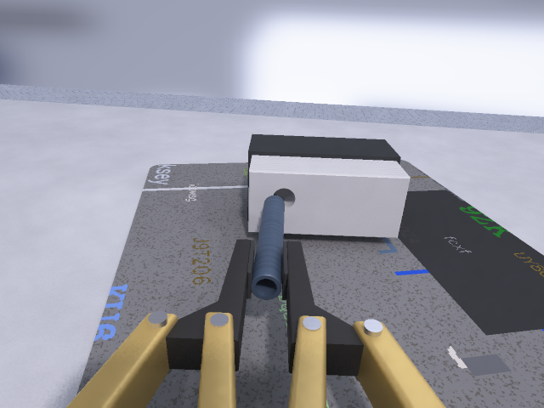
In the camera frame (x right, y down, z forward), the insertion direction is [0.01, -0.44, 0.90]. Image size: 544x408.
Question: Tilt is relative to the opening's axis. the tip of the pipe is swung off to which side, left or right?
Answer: right
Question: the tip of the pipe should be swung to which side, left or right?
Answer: left
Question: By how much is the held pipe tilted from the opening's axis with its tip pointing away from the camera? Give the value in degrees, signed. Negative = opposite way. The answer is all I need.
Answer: 2
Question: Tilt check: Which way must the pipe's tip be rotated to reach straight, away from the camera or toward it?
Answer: The tip must be rotated 2° toward the camera.
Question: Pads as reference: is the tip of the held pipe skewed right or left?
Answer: Right
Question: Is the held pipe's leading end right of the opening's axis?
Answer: No
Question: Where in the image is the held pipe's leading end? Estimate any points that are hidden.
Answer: (274, 205)
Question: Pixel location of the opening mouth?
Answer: (283, 198)
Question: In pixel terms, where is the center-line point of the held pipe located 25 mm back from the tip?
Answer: (271, 230)
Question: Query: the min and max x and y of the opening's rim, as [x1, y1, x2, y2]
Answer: [272, 188, 295, 208]
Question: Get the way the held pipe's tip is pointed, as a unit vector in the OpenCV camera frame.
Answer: [0.05, -0.41, 0.91]
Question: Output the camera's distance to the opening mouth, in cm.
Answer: 18.4 cm
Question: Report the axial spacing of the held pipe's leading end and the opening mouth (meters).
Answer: 0.0075
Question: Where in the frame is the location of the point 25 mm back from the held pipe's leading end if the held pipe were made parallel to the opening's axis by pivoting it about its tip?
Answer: (273, 231)
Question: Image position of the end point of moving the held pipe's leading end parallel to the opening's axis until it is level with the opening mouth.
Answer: (274, 198)
